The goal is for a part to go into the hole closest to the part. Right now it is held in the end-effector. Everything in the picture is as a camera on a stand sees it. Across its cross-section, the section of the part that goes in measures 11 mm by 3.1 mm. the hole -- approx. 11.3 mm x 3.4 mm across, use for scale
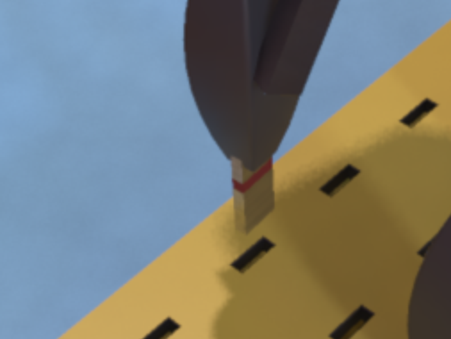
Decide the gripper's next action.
Swing the part's upper end 3° towards the camera, pivoting on its tip. Twist it 4° clockwise, as seen from its upper end. Move the part 1 mm left and 1 mm towards the camera. Then guide it straight in.

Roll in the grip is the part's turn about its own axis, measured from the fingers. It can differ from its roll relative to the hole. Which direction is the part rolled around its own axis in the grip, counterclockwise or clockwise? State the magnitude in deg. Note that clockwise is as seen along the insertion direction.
25° counterclockwise
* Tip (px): [255, 219]
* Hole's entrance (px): [252, 254]
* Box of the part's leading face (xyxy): [236, 204, 273, 235]
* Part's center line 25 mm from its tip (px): [251, 138]
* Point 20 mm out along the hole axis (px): [252, 196]
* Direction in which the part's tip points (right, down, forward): [0.07, 0.83, 0.56]
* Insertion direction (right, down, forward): [0.04, 0.79, 0.61]

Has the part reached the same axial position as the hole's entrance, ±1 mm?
No
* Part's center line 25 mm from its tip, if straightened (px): [254, 143]
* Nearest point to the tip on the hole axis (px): [252, 224]
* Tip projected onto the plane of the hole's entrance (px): [255, 250]
